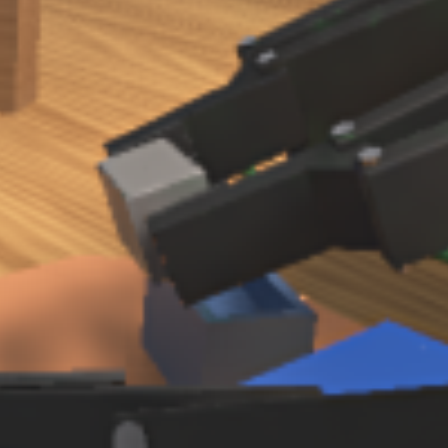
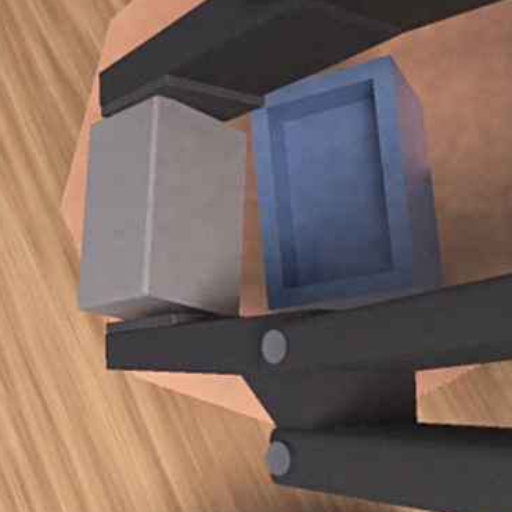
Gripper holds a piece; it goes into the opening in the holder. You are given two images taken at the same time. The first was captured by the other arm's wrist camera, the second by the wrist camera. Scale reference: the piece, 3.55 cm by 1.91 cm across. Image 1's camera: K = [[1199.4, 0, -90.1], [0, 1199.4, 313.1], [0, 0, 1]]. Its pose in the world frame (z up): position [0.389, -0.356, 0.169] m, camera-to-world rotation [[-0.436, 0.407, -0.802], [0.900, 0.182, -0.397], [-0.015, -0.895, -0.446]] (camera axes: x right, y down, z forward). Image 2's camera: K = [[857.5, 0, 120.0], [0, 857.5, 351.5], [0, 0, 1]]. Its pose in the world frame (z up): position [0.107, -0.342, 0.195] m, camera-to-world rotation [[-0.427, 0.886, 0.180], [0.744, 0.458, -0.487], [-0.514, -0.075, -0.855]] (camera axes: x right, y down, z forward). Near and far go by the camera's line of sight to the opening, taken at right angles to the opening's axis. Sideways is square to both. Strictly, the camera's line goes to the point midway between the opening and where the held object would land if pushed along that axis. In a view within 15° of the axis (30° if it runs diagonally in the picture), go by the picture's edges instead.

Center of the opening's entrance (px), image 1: (228, 280)
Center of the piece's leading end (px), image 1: (171, 250)
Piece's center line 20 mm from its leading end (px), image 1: (150, 178)
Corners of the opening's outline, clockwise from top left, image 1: (164, 255), (239, 249), (298, 308), (215, 315)
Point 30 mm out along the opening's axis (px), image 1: (240, 174)
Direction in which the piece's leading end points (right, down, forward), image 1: [0.35, 0.87, 0.35]
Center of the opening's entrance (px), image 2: (327, 185)
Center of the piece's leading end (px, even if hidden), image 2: (208, 235)
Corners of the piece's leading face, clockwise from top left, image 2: (180, 163), (246, 139), (239, 316), (172, 326)
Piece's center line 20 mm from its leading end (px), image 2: (129, 208)
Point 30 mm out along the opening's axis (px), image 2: (272, 142)
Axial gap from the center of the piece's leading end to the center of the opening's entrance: 14 mm
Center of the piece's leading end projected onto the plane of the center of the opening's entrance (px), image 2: (237, 248)
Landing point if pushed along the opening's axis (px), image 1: (167, 301)
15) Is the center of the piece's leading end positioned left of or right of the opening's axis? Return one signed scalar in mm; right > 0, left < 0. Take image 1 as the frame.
-15
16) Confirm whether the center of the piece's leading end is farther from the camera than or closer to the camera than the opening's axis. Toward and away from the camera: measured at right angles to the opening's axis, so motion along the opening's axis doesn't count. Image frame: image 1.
Closer
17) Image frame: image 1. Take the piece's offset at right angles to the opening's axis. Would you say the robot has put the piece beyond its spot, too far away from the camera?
No
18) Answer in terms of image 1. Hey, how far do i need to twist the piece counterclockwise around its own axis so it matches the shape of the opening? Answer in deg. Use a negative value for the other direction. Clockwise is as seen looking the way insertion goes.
4
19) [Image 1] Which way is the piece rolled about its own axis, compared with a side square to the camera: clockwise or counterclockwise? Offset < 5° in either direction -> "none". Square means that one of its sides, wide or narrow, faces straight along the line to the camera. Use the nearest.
Counterclockwise
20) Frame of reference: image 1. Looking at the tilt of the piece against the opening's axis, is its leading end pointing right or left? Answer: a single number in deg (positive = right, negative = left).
20
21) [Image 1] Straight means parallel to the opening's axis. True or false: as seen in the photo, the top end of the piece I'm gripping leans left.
True
